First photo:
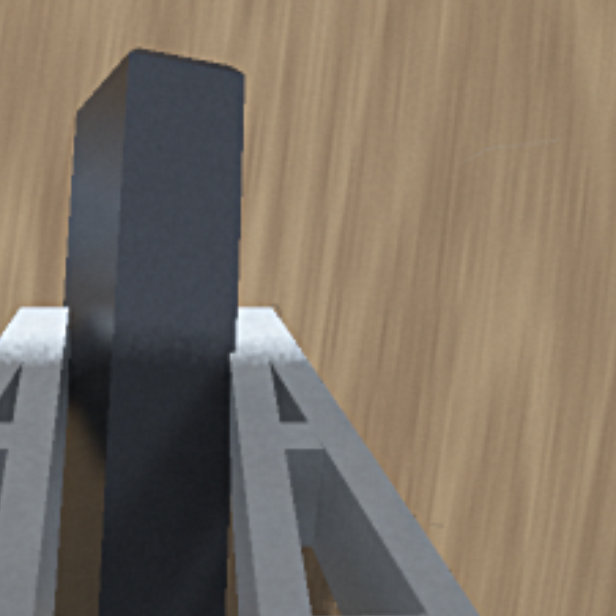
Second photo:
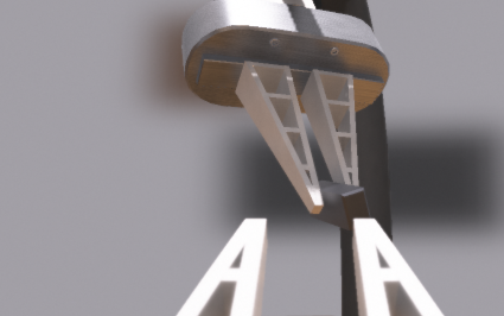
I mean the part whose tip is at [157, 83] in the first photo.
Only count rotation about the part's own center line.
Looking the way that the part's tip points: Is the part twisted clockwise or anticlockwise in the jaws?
Clockwise
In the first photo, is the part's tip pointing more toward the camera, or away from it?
Away
